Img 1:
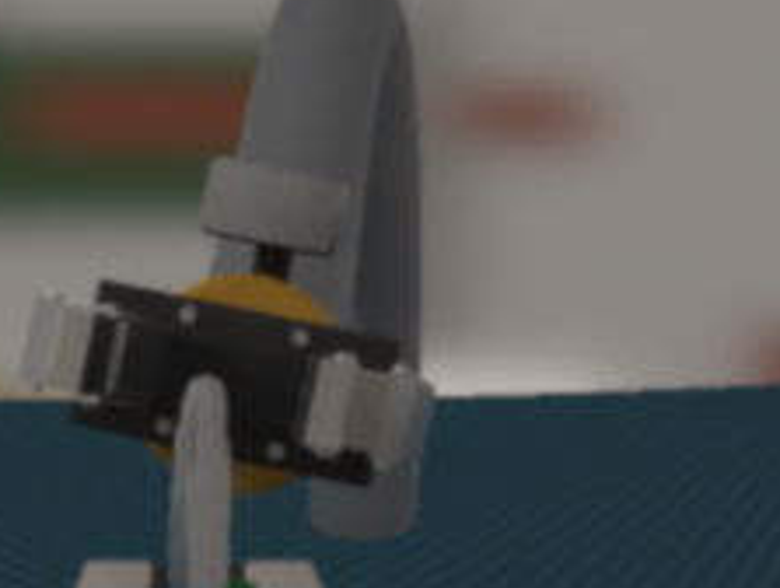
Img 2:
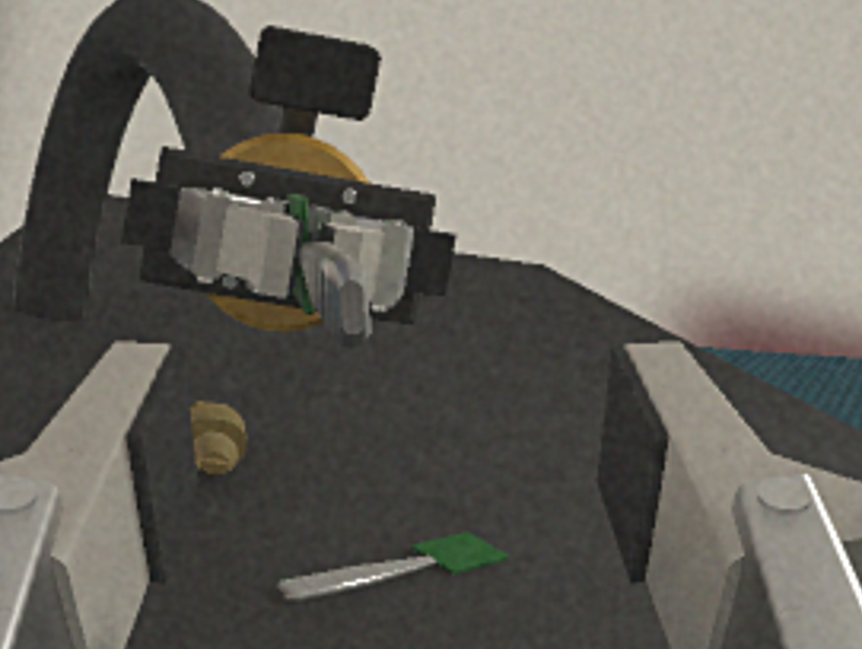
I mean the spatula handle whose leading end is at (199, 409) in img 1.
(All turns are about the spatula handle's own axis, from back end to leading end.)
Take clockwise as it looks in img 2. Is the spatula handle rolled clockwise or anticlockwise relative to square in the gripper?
Anticlockwise
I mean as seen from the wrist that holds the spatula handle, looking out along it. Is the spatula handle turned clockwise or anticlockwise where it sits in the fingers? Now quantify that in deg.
Clockwise, 14 degrees
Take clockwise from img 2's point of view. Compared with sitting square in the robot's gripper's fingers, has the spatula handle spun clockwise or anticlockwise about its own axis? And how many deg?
Anticlockwise, 14 degrees
